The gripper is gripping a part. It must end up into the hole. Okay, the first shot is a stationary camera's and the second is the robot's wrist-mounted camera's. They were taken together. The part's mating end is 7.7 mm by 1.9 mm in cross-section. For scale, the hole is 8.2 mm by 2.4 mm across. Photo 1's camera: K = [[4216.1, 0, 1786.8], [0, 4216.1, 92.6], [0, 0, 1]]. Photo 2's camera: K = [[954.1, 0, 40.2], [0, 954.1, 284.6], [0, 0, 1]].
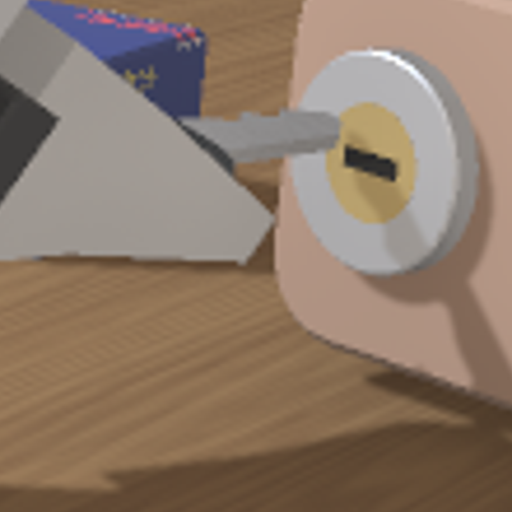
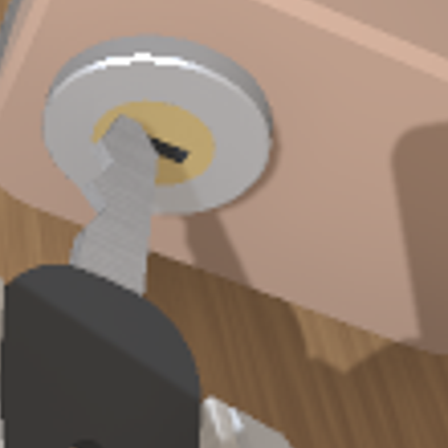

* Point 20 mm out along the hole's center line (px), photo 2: [125, 292]
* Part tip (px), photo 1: [331, 123]
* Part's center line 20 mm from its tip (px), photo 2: [105, 279]
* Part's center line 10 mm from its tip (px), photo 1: [266, 133]
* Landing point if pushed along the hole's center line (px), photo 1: [345, 122]
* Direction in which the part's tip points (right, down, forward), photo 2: [0.15, -0.84, 0.52]
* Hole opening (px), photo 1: [370, 163]
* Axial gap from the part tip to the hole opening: 1.9 mm
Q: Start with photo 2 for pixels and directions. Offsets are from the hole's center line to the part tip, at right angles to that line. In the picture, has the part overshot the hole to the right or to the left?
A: It has overshot to the left.
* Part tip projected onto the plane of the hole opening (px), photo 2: [128, 109]
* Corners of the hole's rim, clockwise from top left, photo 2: [123, 125], [190, 151], [181, 164], [115, 138]
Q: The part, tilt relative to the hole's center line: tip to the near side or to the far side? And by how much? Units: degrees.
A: Near side, 1 degree
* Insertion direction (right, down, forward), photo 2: [0.20, -0.82, 0.54]
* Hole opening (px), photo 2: [152, 145]
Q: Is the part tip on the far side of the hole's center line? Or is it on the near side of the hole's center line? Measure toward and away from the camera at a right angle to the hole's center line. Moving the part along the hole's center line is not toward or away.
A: Near side
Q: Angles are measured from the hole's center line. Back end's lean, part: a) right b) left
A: a
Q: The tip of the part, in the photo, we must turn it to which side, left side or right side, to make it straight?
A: right
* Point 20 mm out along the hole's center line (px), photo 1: [231, 180]
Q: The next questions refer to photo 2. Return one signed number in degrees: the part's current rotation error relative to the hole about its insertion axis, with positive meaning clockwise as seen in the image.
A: 13
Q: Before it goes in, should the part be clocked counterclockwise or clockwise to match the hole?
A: counterclockwise
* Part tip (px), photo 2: [125, 123]
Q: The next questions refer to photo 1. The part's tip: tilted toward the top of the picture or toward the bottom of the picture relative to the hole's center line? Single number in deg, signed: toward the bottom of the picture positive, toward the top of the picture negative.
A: -1
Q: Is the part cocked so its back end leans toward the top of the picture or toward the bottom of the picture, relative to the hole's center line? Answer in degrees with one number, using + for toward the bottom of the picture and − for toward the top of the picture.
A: 1
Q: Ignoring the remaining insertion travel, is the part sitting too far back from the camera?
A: Yes.
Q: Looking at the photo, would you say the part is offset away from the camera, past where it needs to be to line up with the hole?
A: Yes
